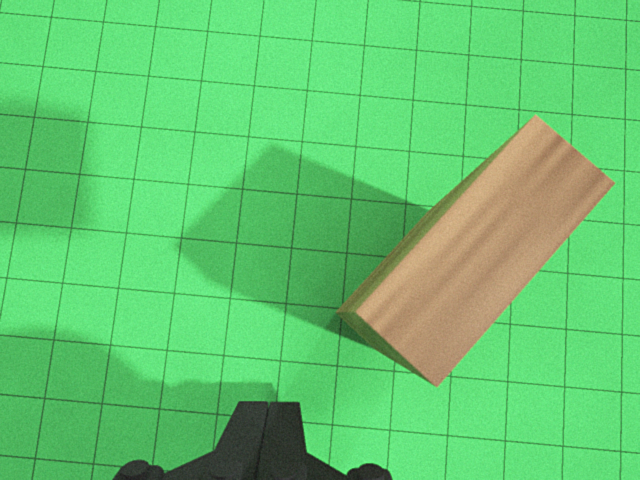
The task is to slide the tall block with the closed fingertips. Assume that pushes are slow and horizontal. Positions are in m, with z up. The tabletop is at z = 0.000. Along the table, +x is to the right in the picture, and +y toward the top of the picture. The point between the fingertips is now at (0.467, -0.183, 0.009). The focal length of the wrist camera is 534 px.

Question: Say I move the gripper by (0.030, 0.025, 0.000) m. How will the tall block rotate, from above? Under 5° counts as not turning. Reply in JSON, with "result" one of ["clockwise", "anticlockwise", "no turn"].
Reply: {"result": "anticlockwise"}
